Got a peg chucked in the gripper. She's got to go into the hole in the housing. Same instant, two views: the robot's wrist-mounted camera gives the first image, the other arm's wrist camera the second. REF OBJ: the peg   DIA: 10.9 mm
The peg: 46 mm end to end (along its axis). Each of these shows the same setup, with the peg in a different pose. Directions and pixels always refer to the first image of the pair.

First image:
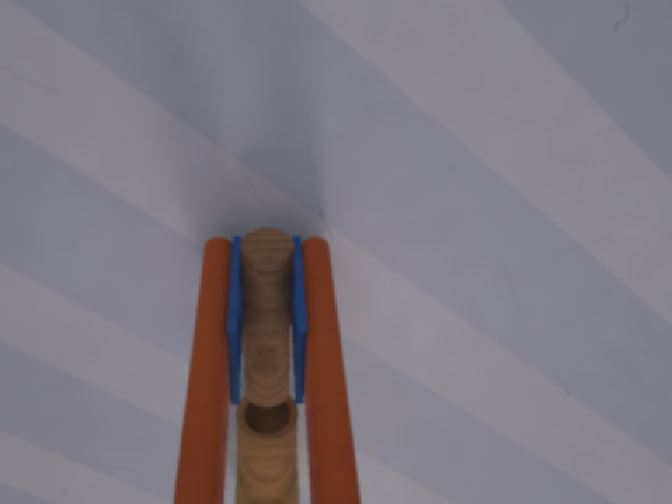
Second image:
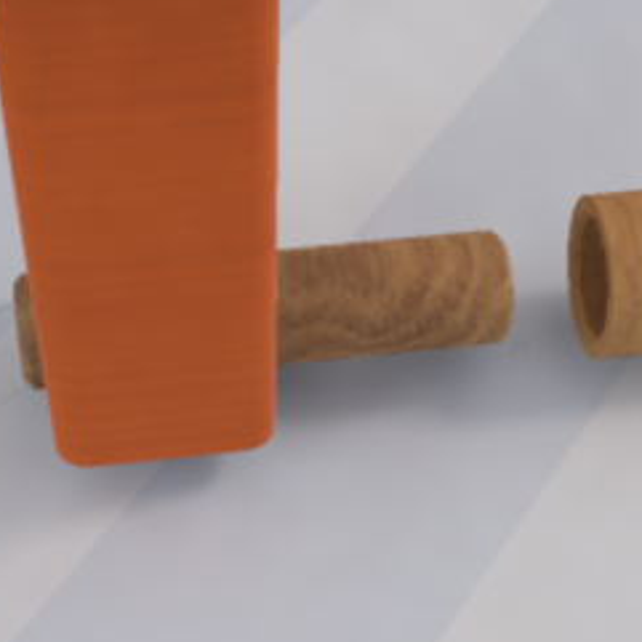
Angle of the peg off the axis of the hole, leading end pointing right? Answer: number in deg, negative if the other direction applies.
0.0

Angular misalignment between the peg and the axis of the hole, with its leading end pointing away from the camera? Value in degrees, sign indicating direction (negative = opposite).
0.0

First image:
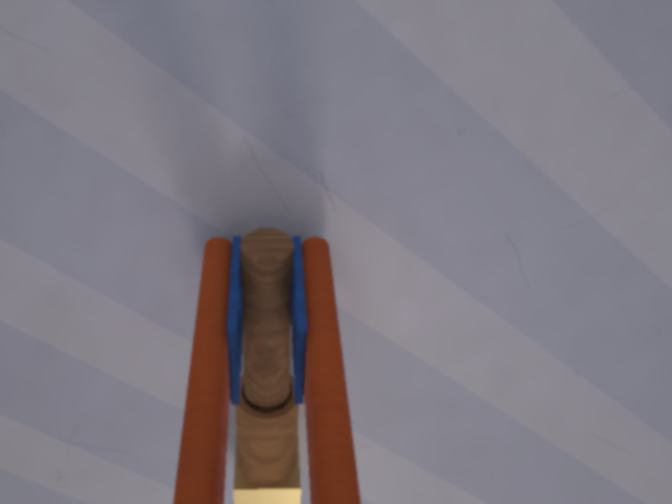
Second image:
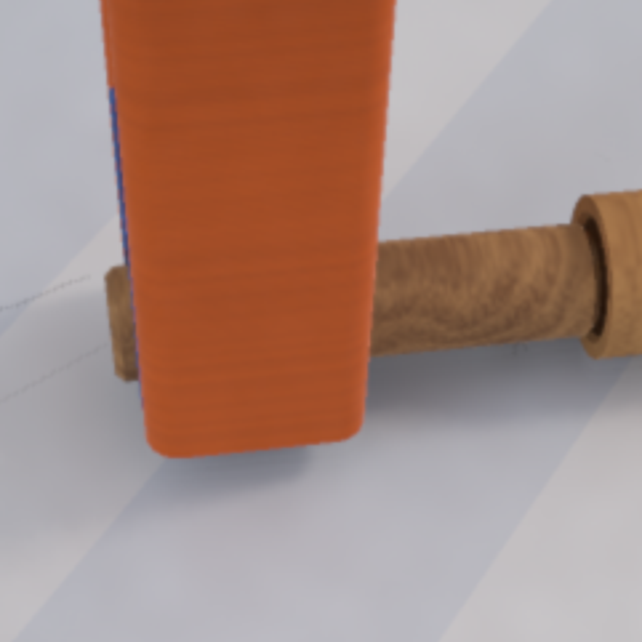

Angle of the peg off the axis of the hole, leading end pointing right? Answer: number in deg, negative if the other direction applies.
0.0

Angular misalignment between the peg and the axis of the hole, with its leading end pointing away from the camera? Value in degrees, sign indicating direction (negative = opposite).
0.0

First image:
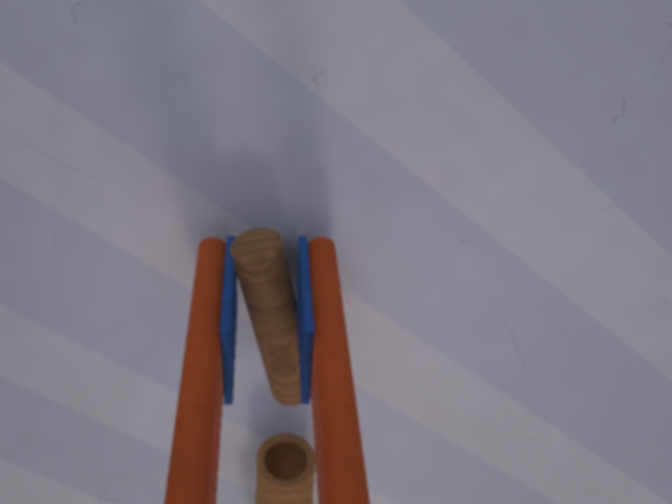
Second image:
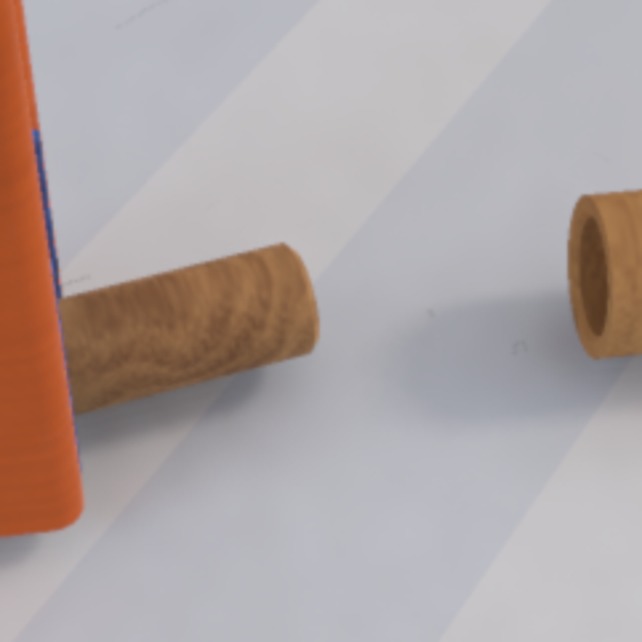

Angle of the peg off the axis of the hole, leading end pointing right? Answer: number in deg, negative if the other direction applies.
11.1

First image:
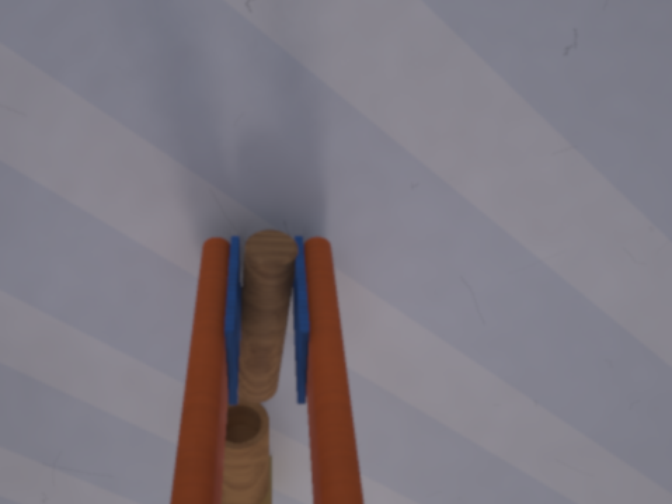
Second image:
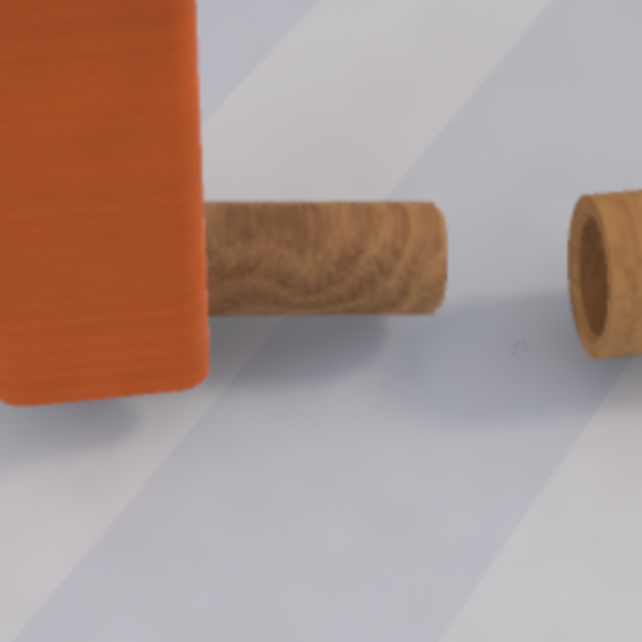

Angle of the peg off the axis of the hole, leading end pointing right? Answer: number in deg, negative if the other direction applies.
-4.6

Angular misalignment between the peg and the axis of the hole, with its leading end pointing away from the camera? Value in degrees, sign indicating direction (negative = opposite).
2.7
